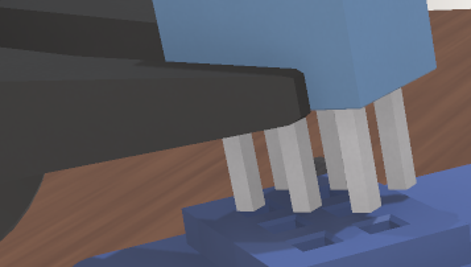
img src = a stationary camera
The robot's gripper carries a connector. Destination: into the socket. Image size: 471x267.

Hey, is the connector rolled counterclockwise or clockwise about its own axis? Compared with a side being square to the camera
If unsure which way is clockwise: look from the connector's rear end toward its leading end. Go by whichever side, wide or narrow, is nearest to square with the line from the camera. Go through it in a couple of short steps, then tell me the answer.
Across its leading end, its midline runs from (262, 196) to (394, 197)
Square to the camera, that would run from (248, 211) to (404, 183)
So it's rolled about 35° clockwise
=> clockwise

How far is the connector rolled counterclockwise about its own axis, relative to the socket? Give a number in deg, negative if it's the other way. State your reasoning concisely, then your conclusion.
Across its leading end, its midline runs from (262, 196) to (394, 197)
Matched to the socket, that would run from (295, 183) to (360, 212)
So it's rolled about 33° counterclockwise
=> 33

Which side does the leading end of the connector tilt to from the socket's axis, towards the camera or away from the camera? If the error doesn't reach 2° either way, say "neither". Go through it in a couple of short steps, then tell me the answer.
Leading end at (326, 197)
30 mm back along its center line: (294, 25)
If it were straight, that would be at (305, 24)
The difference has a component of 0.6 px away from the camera
At about 1.04 px/mm, that's 0.6 / 1.04 = 0.6 mm
Its rear end leans asin(0.6 / 30) = 1° that way, so its leading end points towards the camera
=> neither

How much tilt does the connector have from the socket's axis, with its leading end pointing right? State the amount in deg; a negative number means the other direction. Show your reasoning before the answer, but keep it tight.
Leading end at (326, 197)
30 mm back along its center line: (294, 25)
If it were straight, that would be at (305, 24)
The difference has a component of 10.5 px left
At about 6.01 px/mm, that's 10.5 / 6.01 = 1.7 mm
Its rear end leans asin(1.7 / 30) = 3° that way, so its leading end points right
=> 3

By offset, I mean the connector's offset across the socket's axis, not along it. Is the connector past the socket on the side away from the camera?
Yes

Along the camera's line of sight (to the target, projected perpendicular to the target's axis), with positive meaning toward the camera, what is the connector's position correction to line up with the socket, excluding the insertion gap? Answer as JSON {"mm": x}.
{"mm": 6.6}

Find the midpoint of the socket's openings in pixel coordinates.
(317, 215)

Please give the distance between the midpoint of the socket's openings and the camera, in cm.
24.7 cm

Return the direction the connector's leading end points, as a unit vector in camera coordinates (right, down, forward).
[0.17, 0.92, 0.35]

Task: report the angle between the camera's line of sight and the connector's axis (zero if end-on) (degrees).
75°

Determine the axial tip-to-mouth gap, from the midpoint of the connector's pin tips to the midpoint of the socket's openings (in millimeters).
1.1 mm

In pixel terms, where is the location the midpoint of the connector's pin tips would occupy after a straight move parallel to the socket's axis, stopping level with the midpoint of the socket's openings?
(327, 203)
